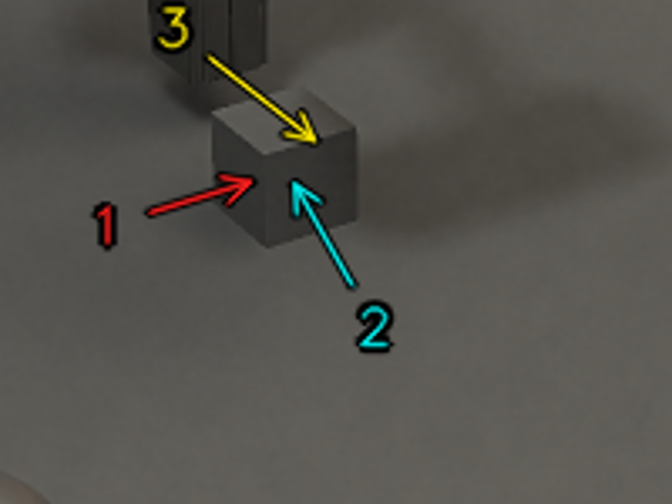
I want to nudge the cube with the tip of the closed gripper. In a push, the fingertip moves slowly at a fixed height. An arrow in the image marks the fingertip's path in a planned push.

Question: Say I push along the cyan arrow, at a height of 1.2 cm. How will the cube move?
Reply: It slides along with almost no turn.
